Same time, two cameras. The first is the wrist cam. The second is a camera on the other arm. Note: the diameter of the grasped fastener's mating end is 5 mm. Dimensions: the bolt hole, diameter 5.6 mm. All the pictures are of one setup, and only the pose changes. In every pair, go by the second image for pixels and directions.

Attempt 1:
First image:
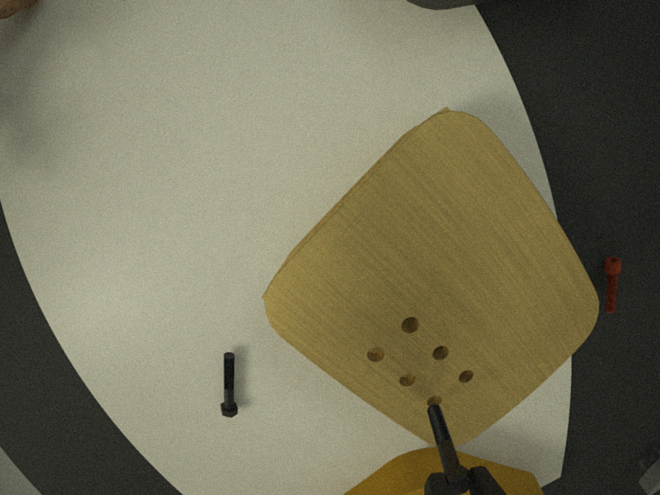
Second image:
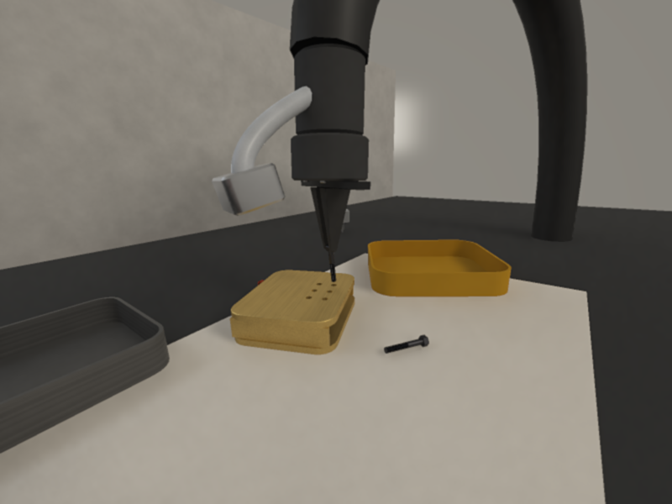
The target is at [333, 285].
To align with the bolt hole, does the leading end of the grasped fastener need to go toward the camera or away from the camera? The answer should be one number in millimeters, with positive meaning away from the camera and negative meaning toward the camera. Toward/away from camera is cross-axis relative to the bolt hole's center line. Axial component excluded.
1.6
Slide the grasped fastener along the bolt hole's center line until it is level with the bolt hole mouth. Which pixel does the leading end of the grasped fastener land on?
[334, 285]
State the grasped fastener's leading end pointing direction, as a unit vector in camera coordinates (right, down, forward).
[0.09, 0.93, 0.37]
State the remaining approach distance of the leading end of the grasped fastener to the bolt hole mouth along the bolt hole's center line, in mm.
4.7 mm

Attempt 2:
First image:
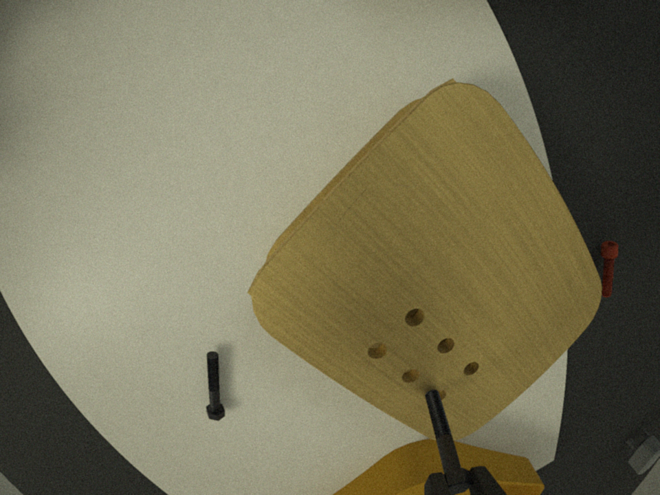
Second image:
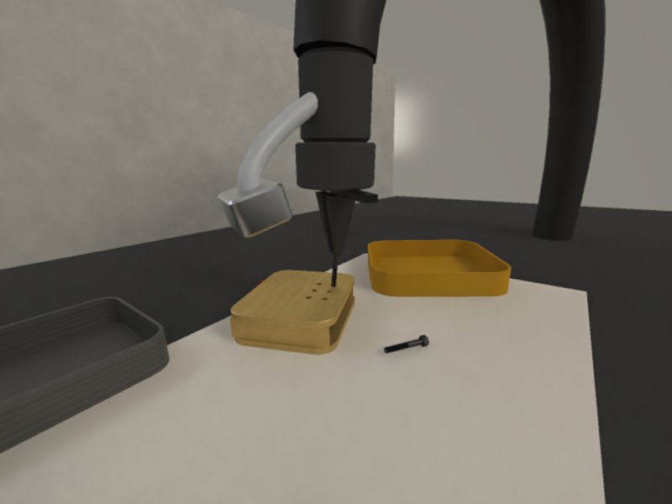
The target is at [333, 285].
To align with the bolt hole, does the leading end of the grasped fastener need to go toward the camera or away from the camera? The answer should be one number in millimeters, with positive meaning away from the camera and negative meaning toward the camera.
3.3
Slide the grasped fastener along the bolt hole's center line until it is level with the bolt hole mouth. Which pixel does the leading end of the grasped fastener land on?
[333, 286]
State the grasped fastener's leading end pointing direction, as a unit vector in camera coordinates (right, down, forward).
[-0.08, 0.95, 0.31]
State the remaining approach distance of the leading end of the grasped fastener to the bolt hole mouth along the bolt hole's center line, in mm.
0.4 mm

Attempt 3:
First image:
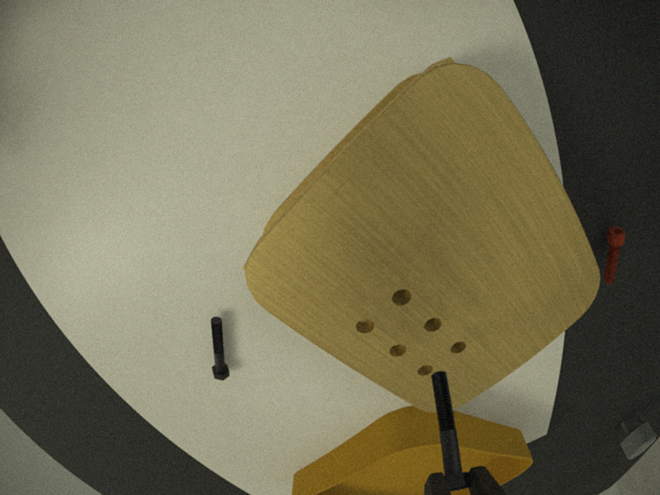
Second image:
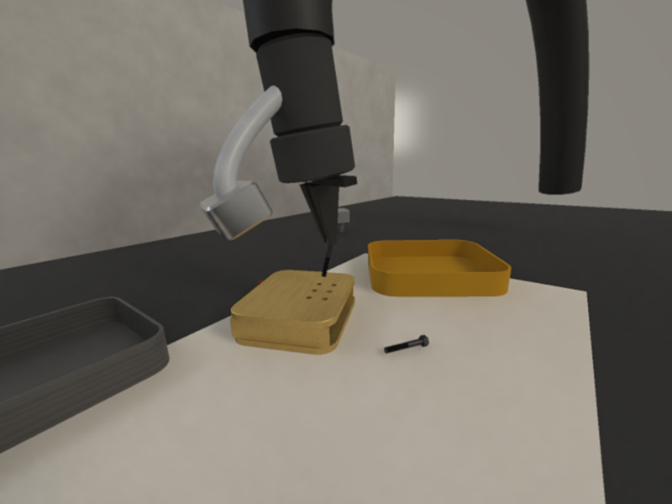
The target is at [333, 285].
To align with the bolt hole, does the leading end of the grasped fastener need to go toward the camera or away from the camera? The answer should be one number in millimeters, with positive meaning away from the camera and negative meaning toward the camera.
5.0
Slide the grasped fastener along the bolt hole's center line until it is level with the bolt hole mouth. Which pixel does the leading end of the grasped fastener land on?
[324, 287]
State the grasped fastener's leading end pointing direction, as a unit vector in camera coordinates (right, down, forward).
[-0.21, 0.97, 0.14]
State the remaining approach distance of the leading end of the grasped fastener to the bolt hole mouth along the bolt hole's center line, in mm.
11.0 mm
